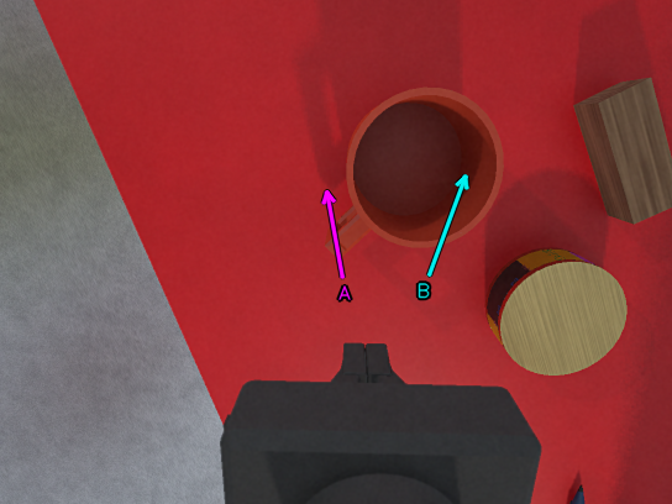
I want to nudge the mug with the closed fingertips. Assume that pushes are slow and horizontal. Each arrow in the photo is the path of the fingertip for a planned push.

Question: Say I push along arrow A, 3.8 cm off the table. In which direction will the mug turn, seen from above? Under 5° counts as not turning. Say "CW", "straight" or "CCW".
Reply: CW
